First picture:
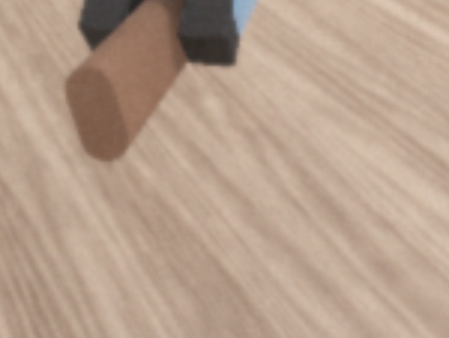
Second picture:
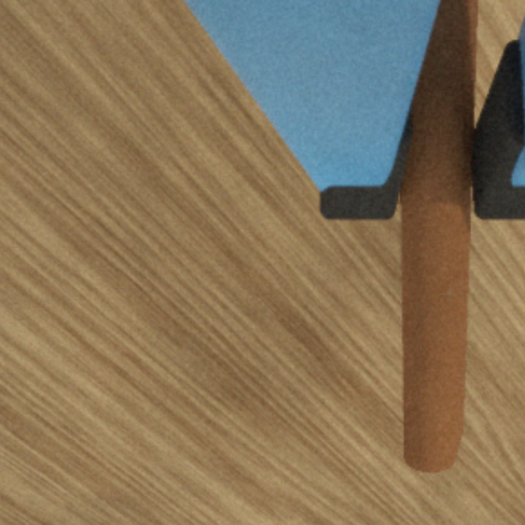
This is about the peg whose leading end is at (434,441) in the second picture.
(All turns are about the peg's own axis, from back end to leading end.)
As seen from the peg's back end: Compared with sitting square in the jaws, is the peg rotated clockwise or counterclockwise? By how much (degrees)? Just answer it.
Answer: clockwise, 18°

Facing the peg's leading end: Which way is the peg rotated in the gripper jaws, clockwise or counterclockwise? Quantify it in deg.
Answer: counterclockwise, 18°
